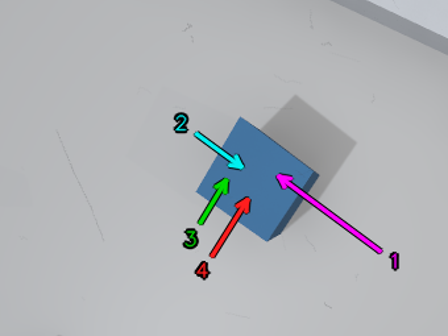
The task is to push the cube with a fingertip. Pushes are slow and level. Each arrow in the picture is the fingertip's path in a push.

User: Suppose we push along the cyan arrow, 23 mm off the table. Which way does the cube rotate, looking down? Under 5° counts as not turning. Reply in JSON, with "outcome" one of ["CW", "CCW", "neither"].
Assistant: {"outcome": "neither"}
